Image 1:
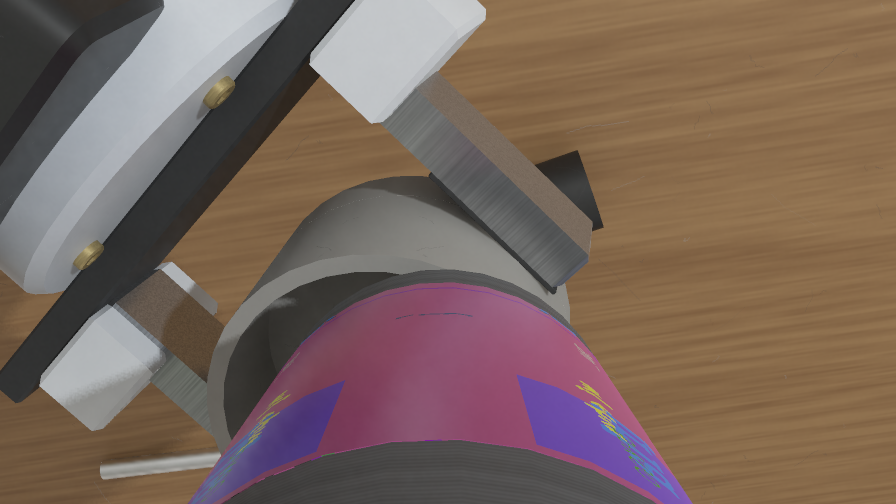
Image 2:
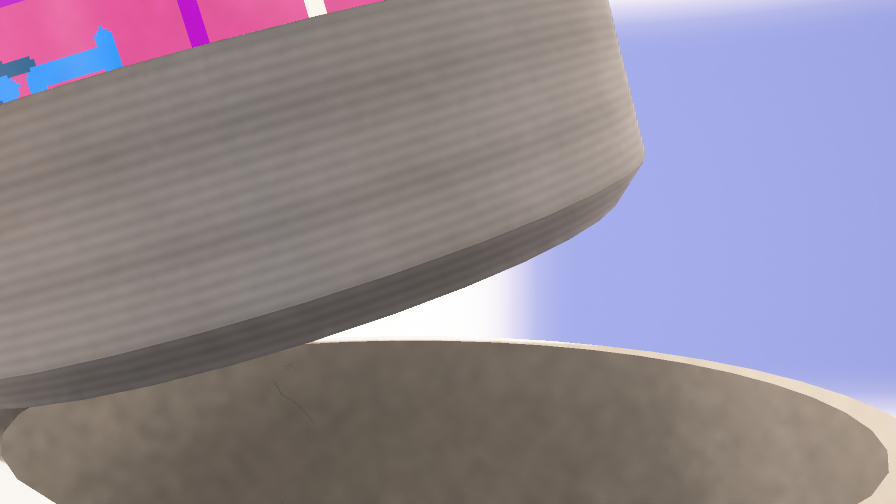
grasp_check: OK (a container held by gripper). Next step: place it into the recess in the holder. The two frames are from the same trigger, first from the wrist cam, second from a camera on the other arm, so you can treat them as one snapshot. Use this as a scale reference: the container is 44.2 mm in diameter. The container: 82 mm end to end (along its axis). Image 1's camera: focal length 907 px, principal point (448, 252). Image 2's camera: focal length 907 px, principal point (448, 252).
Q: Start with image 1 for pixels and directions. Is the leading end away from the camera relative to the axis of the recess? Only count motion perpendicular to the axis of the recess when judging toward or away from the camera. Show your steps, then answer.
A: Image 1: leading end at (443, 433), recess at (384, 422)
Image 2: leading end at (303, 274), recess at (445, 404)
Let g be the gap along the axis, d the offset away from image 1's camera, and s the offset to the right in image 1
s ≈ 8.0 mm
In image 1 it looks -1.0 mm out along the axis: 0.59 g + 0.81 d - 0.04 s = -1.0
In image 2 it looks 7.9 mm out along the axis: 0.97 g + 0.11 d + 0.2 s = 7.9
Solving: g = 7.2 mm, d = -6.1 mm
=> No
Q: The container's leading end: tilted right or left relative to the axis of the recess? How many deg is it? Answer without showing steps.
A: Left, 3°
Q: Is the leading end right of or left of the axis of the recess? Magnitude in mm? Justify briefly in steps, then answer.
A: Leading end at (443, 433), recess at (384, 422)
Gap along the axis ≈ 7.2 mm
Pushed straight in, it lands at (449, 403)
Its miss has a component of 57.4 px right
Scale that way ≈ 7.16 px/mm
Offset = 57.4 / 7.16 = 8.0 mm
=> Right, 8.0 mm
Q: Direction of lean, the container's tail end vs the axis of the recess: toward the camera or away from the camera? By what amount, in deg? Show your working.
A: If it were straight, the container would be seen about 36° from end-on
It's seen about 19° from end-on
Its tail end leans 36 - 19 = 17° toward the camera, so its leading end points away from the camera
=> Toward, 17°
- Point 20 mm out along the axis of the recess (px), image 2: (452, 61)
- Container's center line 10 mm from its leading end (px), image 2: (255, 119)
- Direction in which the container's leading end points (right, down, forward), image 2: [0.27, 0.95, 0.16]
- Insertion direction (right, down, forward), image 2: [-0.02, 1.00, 0.06]
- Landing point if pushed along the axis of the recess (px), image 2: (302, 386)
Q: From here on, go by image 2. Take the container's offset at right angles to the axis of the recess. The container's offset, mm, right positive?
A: -8.7 mm
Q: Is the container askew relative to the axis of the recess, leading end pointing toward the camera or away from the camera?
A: Away
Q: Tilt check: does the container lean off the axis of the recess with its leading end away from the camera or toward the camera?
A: Away
